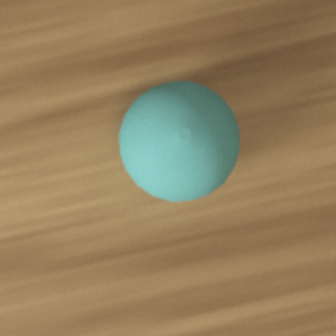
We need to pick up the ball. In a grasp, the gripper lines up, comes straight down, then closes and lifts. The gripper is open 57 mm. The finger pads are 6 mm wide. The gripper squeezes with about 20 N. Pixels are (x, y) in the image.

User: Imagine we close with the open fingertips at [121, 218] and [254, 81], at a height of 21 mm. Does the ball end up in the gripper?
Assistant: Yes.
